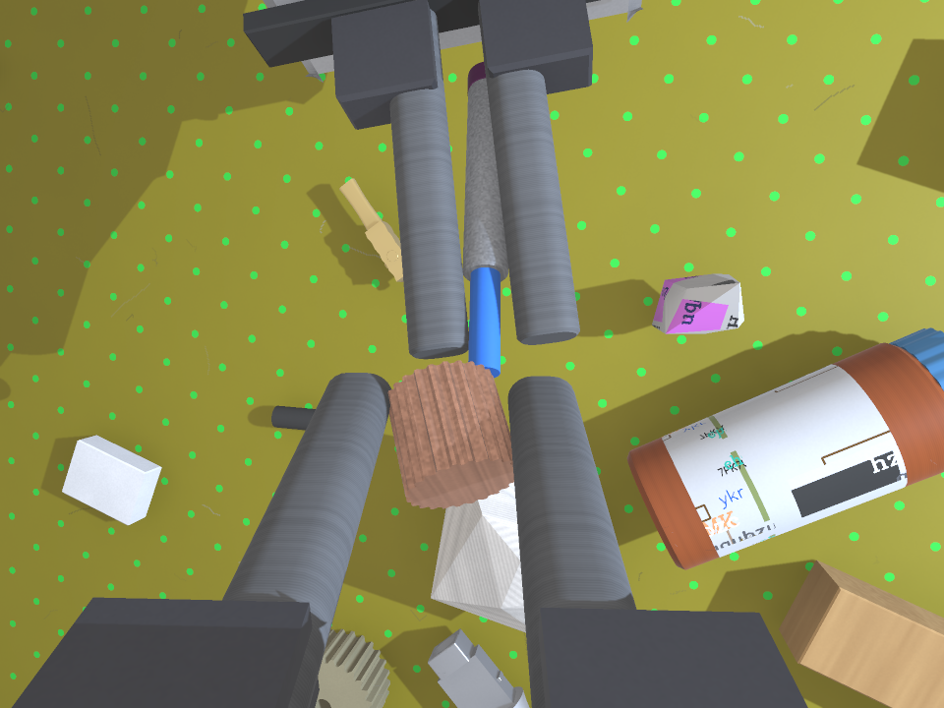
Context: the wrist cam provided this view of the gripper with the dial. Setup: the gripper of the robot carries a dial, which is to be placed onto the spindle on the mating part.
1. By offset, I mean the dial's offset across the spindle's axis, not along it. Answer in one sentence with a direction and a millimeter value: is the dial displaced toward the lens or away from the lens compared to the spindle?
It is displaced 3.1 mm toward the lens.
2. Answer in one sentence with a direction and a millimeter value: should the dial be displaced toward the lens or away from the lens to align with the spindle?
It should be displaced 3.1 mm away from the lens.
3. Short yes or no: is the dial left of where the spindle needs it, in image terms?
Yes
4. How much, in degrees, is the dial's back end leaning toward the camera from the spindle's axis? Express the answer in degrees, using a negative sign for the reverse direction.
8
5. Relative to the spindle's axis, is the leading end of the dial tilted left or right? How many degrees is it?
left, 15°
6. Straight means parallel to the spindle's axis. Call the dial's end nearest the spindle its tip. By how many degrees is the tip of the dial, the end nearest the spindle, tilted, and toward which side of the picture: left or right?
15° to the left
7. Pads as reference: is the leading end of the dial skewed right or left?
left
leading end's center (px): (440, 390)
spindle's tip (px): (484, 373)
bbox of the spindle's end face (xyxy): [468, 366, 500, 379]
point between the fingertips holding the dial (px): (450, 395)
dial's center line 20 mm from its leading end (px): (463, 484)
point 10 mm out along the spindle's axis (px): (483, 419)
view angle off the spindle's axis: 68°
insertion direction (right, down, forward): [0.02, -0.91, 0.40]
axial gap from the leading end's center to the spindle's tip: 5.3 mm
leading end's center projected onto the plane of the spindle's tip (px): (441, 366)
